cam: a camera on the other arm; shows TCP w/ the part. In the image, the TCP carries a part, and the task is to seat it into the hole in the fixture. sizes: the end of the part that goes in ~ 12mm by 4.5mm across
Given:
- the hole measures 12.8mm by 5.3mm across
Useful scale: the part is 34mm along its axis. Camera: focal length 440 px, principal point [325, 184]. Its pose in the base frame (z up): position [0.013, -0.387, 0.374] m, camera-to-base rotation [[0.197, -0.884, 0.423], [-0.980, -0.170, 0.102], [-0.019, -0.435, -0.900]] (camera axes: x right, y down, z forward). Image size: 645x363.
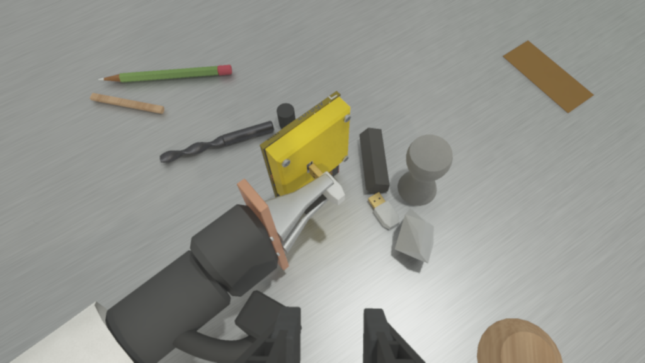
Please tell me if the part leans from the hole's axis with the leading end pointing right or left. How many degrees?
0 deg
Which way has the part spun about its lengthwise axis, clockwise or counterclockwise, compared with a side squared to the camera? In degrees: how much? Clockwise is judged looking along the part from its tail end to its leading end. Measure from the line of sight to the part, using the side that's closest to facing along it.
Hard to tell from this view: somewhere between 36 deg clockwise and 6 deg clockwise. A closer look or another angle would help.
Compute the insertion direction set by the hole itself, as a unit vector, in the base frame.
[0.62, 0.78, 0.00]
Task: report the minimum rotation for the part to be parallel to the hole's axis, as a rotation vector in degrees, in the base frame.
[0, 0, 0]
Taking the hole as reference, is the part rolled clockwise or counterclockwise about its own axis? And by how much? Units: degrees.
Can't tell exactly from this view: somewhere between 15 deg clockwise and 15 deg counterclockwise. I'd look again from closer, or from another side.
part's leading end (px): [311, 168]
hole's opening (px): [309, 167]
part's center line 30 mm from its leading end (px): [337, 196]
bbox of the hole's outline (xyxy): [306, 160, 313, 173]
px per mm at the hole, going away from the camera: 0.5
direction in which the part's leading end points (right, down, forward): [-0.65, -0.68, 0.34]
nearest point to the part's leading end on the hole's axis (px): [311, 168]
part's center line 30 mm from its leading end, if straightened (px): [337, 196]
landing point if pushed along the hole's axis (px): [310, 167]
